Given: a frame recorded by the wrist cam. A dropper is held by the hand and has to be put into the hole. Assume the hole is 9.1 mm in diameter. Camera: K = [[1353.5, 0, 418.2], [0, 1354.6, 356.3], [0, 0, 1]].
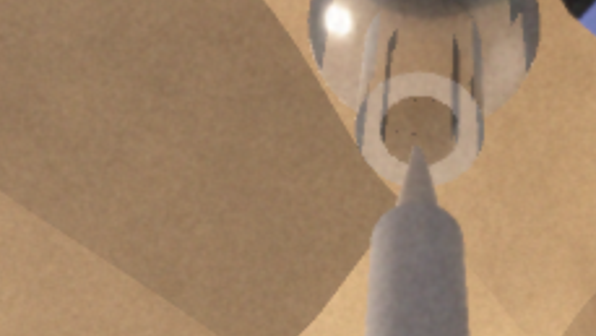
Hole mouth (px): (419, 131)
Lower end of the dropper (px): (417, 150)
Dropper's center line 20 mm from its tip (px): (417, 237)
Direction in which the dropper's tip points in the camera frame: [0.00, -0.54, 0.84]
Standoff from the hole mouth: 9 mm
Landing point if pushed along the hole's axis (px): (419, 109)
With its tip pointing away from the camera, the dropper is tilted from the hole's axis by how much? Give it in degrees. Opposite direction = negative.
6
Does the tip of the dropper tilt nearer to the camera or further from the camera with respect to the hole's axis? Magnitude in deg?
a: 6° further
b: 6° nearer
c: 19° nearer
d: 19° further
a
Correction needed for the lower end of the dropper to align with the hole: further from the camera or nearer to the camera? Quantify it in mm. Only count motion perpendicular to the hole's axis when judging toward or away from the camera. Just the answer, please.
3 mm further
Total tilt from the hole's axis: 6°
